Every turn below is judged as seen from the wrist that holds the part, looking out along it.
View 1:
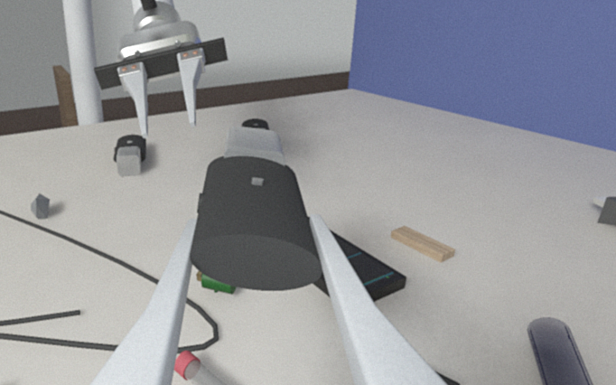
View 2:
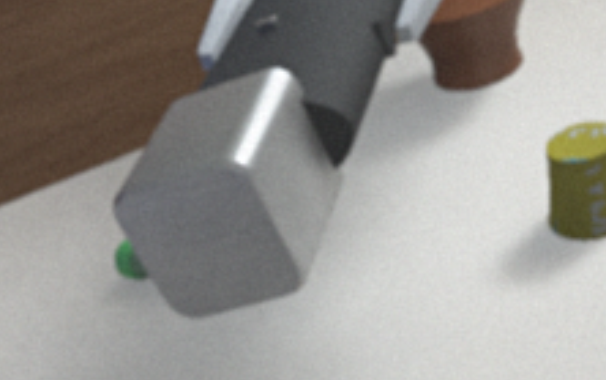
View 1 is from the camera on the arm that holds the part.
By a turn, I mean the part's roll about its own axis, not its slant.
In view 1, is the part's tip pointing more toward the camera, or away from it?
Away
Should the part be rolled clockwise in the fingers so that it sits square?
No
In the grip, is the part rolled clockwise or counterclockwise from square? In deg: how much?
11° clockwise
